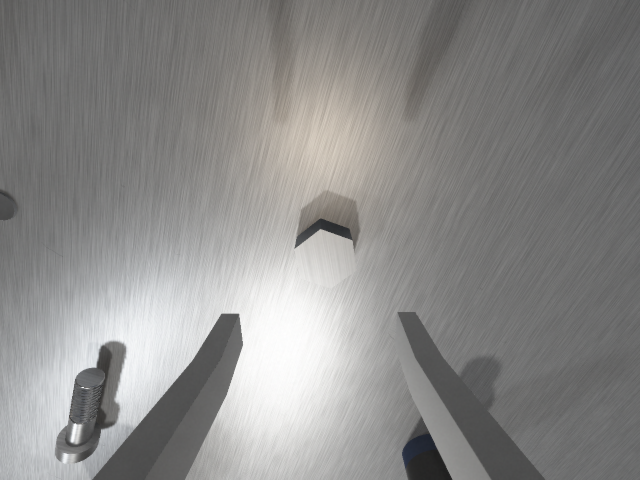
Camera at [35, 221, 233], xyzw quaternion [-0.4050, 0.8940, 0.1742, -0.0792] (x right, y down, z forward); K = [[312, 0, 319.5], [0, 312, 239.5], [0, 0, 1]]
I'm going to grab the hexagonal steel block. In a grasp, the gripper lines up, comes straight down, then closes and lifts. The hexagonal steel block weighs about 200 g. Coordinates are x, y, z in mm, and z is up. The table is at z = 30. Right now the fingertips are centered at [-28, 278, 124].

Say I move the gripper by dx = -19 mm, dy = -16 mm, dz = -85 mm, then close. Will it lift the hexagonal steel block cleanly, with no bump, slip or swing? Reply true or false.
false

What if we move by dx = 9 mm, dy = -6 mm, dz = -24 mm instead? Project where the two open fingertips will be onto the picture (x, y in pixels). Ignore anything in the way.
[248, 279] and [384, 278]

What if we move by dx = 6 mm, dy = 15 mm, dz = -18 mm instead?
[220, 315] and [355, 314]

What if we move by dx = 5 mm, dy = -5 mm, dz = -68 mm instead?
[267, 249] and [373, 248]

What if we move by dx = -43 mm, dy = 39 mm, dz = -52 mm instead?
[266, 351] and [368, 350]

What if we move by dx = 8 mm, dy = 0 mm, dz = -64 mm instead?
[255, 253] and [363, 252]

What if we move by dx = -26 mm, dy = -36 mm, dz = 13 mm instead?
[346, 342] and [517, 340]

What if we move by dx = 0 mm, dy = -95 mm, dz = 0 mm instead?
[426, 184] and [613, 183]
